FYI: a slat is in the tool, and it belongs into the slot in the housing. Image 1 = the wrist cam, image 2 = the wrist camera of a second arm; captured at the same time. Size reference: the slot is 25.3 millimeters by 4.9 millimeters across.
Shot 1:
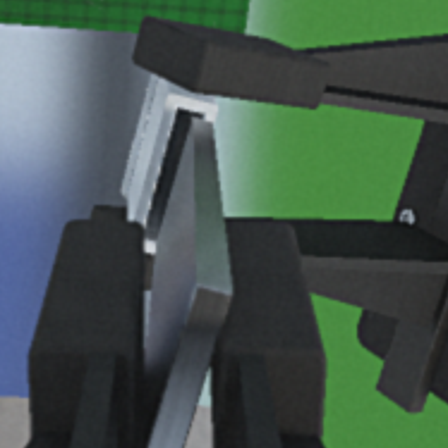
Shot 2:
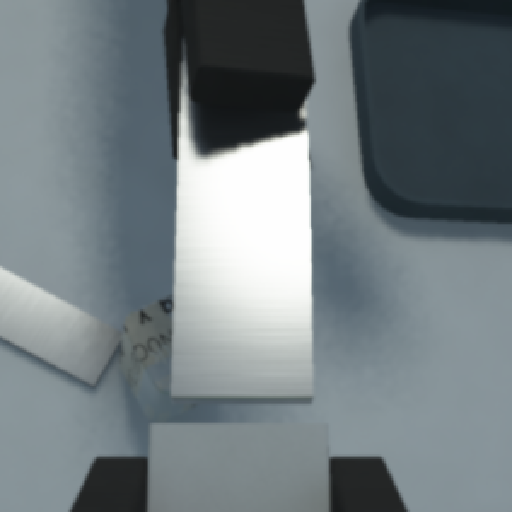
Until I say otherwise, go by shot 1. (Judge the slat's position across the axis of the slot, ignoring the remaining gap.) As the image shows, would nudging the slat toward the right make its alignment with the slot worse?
Yes
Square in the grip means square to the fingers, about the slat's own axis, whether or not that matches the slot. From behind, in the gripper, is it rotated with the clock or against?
with
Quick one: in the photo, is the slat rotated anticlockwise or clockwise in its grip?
It's rotated clockwise in its grip.
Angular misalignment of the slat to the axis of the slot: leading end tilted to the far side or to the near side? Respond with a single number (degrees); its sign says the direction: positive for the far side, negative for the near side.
1.5
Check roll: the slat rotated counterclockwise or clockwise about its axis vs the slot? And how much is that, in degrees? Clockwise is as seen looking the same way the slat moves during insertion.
0.7 degrees clockwise
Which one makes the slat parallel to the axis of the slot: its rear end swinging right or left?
Right
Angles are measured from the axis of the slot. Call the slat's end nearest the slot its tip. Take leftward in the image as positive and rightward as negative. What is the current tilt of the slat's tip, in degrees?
-2.6°
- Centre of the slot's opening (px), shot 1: (172, 177)
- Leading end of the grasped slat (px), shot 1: (184, 183)
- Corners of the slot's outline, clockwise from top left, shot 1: (177, 107), (203, 114), (167, 245), (141, 239)
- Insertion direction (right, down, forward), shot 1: [-0.04, -0.24, 0.97]
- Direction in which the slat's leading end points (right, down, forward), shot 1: [0.01, -0.22, 0.97]
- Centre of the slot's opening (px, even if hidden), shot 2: (238, 429)
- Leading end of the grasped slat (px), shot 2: (242, 401)
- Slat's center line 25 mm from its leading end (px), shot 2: (242, 270)
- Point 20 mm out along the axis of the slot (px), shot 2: (238, 320)
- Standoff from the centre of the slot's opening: 4 mm
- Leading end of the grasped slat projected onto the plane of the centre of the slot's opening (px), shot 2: (242, 427)
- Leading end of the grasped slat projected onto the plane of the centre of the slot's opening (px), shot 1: (183, 177)
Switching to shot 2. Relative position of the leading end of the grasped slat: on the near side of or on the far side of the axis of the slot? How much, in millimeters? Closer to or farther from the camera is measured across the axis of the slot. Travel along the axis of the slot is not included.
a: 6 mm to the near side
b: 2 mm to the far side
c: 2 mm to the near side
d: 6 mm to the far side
c
